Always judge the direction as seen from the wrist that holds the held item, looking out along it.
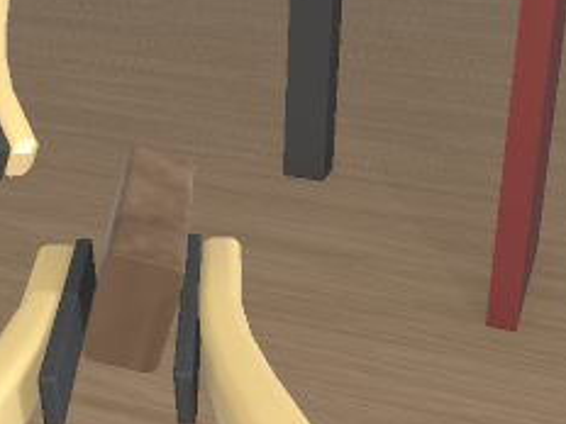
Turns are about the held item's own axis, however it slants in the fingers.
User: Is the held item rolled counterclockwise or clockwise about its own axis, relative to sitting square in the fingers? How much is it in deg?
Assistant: 19° clockwise

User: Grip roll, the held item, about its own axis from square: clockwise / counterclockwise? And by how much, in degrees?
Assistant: 19° clockwise
